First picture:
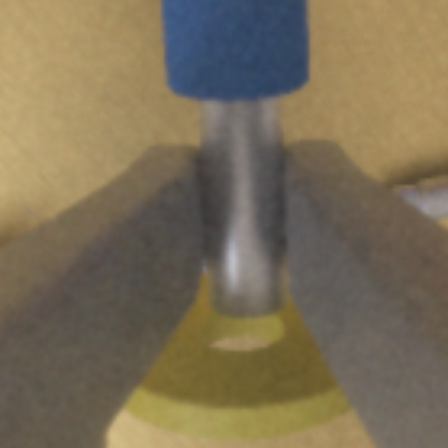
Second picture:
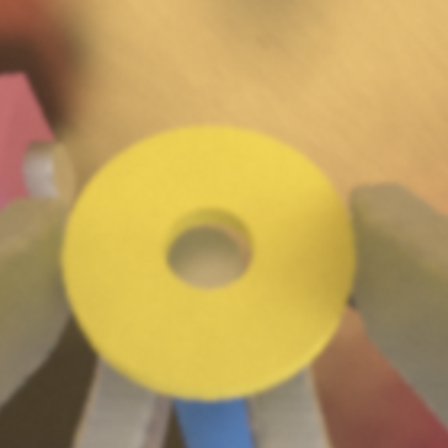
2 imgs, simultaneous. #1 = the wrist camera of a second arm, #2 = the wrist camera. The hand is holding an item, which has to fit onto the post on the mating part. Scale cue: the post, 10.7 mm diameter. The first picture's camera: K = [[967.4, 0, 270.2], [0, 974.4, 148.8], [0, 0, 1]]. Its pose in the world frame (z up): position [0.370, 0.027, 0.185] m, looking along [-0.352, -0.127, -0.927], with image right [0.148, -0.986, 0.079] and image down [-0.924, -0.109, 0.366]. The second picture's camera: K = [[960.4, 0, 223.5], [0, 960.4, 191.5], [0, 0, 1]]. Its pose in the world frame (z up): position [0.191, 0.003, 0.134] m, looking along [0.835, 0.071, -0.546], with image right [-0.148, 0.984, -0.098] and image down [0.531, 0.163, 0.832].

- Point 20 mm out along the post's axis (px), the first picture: (254, 430)
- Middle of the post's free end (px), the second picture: (203, 261)
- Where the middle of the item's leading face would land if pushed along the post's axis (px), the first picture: (240, 305)
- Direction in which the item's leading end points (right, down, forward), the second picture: [0.01, 0.49, 0.87]
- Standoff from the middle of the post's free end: 3.3 mm
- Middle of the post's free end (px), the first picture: (248, 300)
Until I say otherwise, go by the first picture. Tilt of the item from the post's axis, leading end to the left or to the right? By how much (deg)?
Right, 1.6 degrees
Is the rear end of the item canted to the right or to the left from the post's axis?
Left
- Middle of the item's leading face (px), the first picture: (241, 328)
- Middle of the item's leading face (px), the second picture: (209, 262)
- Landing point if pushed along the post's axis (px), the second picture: (210, 272)
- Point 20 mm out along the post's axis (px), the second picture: (193, 190)
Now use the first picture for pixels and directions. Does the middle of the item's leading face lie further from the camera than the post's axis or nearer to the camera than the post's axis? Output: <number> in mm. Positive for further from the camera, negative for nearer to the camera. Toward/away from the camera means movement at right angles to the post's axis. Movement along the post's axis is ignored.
-1.6
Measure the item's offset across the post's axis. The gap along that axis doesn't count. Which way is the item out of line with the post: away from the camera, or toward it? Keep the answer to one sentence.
It is out of line toward the camera.
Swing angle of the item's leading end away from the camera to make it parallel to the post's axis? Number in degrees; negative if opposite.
1.0
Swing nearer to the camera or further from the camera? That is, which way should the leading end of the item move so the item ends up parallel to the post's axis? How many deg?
Further, 1.0 degrees
